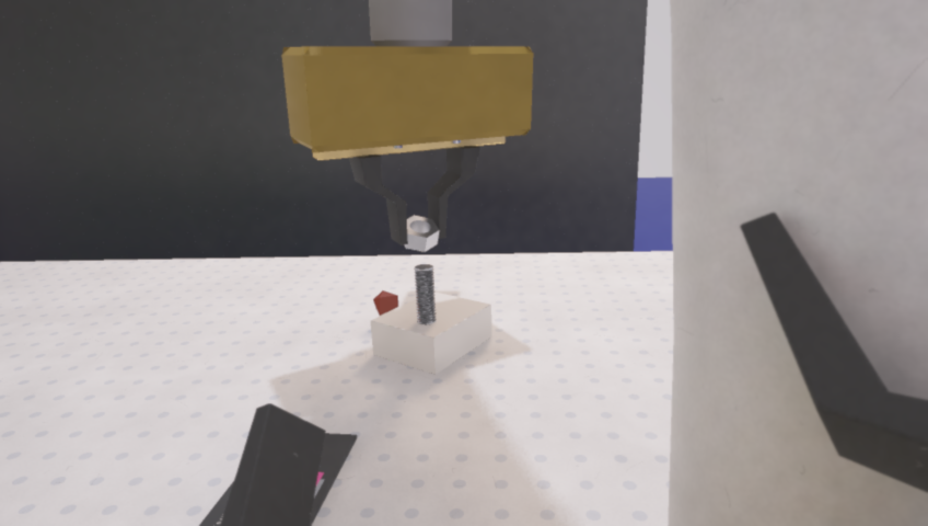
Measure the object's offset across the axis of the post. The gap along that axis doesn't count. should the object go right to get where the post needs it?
yes

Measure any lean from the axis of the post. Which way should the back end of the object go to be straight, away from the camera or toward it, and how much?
Away from the camera, 23 degrees.

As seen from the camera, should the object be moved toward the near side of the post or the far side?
near

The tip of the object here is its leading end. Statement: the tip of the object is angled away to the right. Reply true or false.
false
